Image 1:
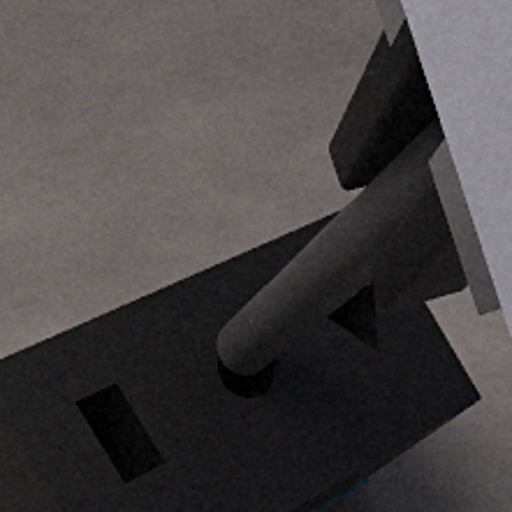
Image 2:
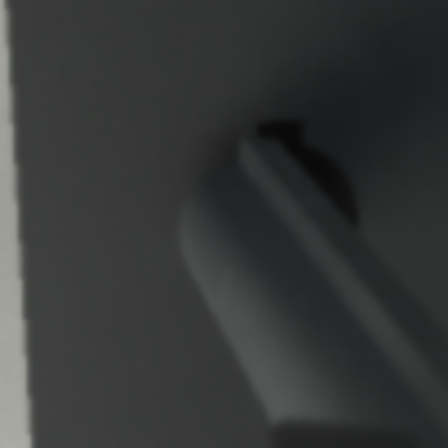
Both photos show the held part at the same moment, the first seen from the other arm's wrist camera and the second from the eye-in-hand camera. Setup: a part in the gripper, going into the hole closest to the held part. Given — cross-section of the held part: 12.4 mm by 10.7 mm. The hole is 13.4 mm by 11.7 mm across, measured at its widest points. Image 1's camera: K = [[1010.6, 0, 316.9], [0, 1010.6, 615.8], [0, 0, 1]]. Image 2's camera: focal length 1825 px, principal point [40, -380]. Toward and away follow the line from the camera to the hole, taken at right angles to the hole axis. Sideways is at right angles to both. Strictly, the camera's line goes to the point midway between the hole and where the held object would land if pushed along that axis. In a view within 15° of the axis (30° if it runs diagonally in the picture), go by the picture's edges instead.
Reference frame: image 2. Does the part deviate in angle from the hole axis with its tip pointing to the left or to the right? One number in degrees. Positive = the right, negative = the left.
-5
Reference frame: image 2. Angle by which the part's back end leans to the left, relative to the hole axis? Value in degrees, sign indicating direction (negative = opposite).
-5
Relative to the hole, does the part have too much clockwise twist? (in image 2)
Yes.
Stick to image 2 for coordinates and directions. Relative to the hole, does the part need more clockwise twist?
No.
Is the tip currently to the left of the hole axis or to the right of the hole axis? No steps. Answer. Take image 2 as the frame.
left
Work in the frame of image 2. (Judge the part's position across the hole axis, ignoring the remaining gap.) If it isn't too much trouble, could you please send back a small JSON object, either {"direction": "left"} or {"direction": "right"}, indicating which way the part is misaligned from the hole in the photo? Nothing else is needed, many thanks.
{"direction": "left"}
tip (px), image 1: [242, 348]
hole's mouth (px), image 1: [245, 370]
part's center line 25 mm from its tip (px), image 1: [295, 301]
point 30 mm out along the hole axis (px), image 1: [301, 301]
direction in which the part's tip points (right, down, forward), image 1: [-0.43, 0.08, 0.90]
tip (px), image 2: [246, 229]
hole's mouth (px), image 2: [285, 215]
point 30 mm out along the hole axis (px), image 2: [345, 355]
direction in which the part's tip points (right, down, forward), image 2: [-0.09, 0.03, 1.00]
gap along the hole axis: 3.3 mm
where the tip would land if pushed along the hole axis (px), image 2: [242, 216]
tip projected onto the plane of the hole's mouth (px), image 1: [237, 355]
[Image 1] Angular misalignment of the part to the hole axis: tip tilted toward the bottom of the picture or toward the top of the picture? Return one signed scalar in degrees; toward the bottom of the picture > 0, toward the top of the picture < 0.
-5
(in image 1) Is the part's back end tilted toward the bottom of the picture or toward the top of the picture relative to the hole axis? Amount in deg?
5° down
